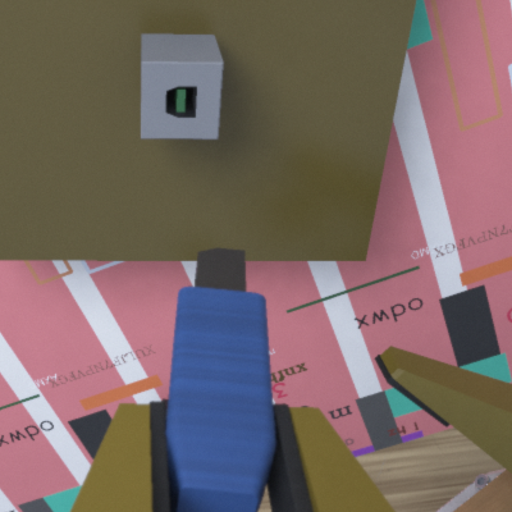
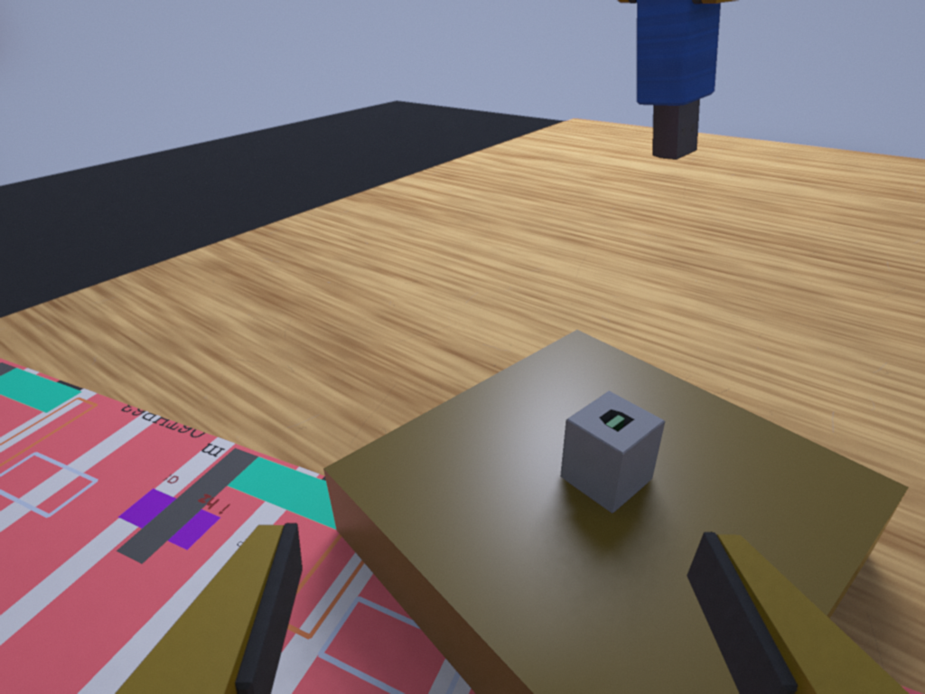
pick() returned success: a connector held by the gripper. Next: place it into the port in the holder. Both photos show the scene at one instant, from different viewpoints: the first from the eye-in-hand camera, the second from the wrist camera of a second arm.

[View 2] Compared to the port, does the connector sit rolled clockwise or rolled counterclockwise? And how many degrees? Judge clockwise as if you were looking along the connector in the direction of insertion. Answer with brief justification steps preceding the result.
Across its tip, its midline runs from (659, 153) to (687, 155)
Matched to the port, that would run from (658, 153) to (687, 155)
So it's rolled about 2° clockwise
=> Clockwise, 2 degrees

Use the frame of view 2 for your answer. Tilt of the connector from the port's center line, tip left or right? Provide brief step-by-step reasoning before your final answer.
Tip at (672, 154)
20 mm back along its center line: (676, 59)
If it were straight, that would be at (689, 58)
The difference has a component of 13.1 px left
At about 4.94 px/mm, that's 13.1 / 4.94 = 2.7 mm
Its rear end leans asin(2.7 / 20) = 8° that way, so its tip points right
=> Right

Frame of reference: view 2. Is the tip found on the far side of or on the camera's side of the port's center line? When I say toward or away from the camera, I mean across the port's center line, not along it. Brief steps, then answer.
View 2: tip at (672, 154), port at (615, 419)
View 1: tip at (219, 266), port at (181, 102)
Let g be the gap along the axis, d the offset away from view 2's camera, and s the offset to the right in view 2
s ≈ 3.2 mm
In view 2 it looks 62.8 mm out along the axis: 0.78 g + 0.63 d - 0.01 s = 62.8
In view 1 it looks 26.9 mm out along the axis: 0.37 g - 0.87 d - 0.32 s = 26.9
Solving: g = 79.3 mm, d = 1.6 mm
=> Far side
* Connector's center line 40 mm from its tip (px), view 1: (215, 496)
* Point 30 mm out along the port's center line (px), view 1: (188, 151)
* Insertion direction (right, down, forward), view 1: [-0.03, -0.47, 0.88]
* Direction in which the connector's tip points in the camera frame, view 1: [0.07, -0.54, 0.84]
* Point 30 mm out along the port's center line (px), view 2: (629, 336)
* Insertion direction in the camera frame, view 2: [0.02, 0.84, 0.54]
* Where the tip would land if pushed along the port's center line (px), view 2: (626, 417)
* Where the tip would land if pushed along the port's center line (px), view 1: (188, 90)
